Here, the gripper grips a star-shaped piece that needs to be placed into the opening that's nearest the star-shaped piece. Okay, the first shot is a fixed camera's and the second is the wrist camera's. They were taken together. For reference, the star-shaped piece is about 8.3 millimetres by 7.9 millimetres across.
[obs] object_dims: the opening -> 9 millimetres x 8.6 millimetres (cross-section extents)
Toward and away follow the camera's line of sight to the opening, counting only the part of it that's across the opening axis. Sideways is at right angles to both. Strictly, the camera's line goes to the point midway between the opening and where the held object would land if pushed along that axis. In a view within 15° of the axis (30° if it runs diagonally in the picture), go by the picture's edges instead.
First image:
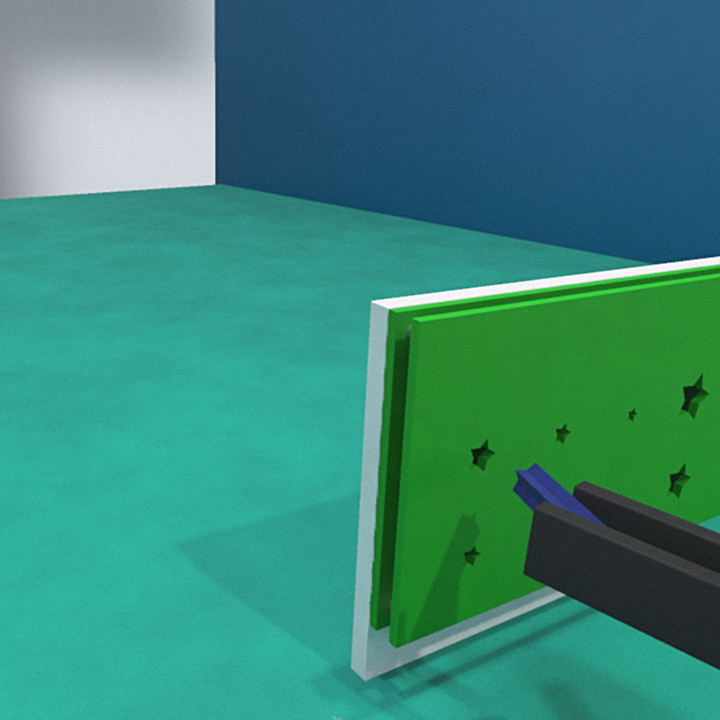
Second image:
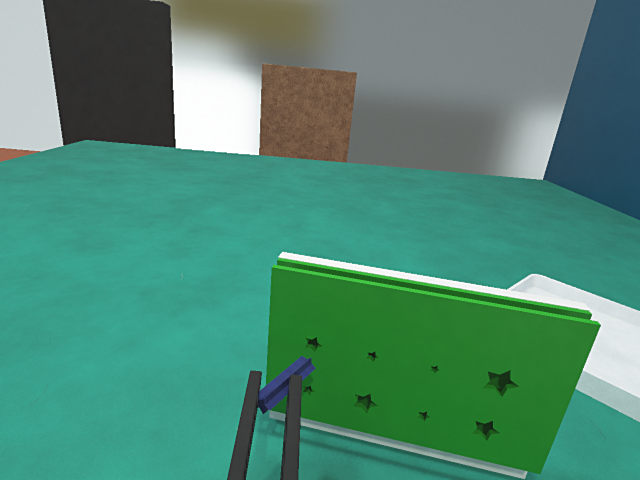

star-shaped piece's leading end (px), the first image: (526, 478)
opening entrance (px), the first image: (481, 456)
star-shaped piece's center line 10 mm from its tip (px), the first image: (546, 497)
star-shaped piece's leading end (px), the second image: (308, 363)
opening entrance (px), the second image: (312, 344)
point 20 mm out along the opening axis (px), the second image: (302, 371)
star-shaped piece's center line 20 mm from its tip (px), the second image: (280, 387)
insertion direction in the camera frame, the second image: [0.21, -0.34, 0.92]
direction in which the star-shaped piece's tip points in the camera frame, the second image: [0.53, -0.24, 0.81]
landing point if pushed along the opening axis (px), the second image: (315, 344)
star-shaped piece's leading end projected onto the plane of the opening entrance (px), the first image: (484, 455)
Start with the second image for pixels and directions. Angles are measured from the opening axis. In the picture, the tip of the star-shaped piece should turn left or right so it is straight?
left
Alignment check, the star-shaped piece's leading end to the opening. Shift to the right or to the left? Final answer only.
left
